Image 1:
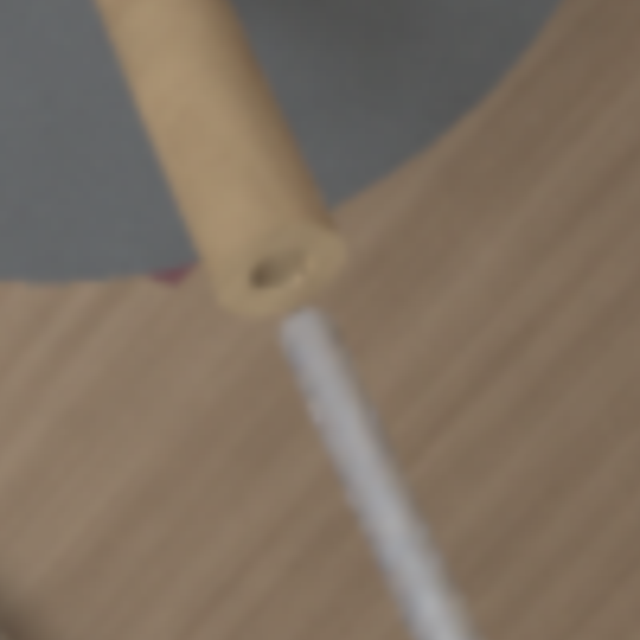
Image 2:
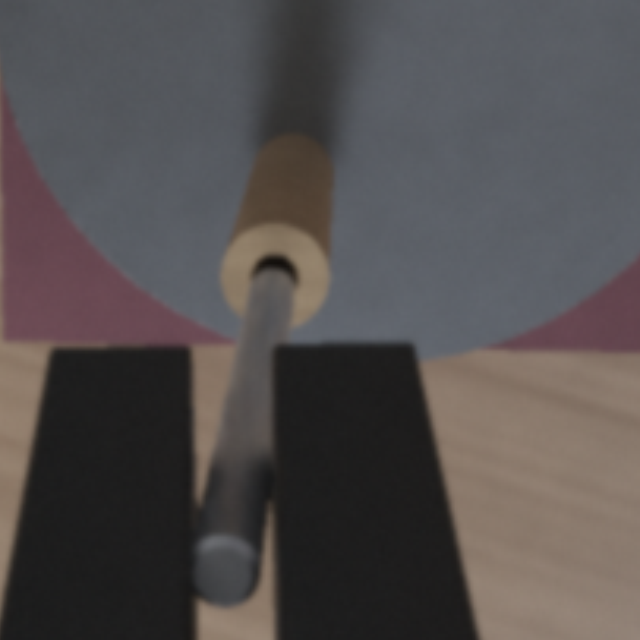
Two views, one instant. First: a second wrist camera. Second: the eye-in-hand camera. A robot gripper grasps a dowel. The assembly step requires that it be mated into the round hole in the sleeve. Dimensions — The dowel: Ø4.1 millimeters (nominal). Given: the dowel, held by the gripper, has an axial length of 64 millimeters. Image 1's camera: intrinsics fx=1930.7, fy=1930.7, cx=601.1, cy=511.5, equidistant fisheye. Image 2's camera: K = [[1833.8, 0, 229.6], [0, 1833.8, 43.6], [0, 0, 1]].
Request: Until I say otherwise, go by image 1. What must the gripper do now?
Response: It's lined up and straight, so guide it straight in.
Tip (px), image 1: (303, 323)
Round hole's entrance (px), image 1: (280, 270)
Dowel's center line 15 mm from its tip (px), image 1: (380, 494)
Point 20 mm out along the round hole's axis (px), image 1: (381, 494)
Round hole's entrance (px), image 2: (274, 277)
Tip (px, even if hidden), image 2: (272, 290)
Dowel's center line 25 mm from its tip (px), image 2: (258, 369)
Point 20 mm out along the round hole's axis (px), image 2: (264, 333)
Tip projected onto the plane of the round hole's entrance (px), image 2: (274, 277)
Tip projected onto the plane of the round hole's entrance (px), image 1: (279, 270)
